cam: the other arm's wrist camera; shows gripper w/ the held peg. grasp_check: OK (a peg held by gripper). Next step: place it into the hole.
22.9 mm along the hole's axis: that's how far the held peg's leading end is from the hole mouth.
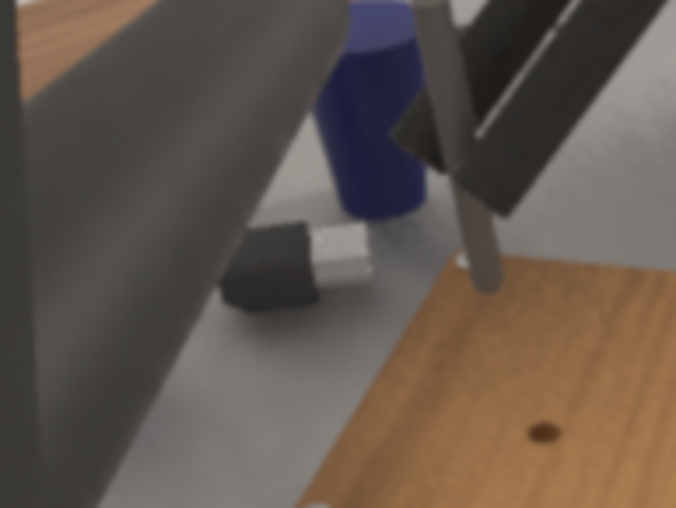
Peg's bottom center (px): (490, 291)
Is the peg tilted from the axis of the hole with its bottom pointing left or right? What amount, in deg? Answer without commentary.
Right, 6°
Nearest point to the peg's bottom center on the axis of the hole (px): (536, 320)
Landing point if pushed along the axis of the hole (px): (500, 401)
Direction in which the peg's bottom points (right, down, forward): [0.17, 0.76, 0.62]
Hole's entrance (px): (543, 433)
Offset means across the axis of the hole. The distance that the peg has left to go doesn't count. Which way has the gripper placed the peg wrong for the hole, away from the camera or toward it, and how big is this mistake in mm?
Away from the camera, 9.9 mm.
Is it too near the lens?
No
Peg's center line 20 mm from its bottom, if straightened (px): (481, 183)
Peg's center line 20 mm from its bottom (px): (468, 186)
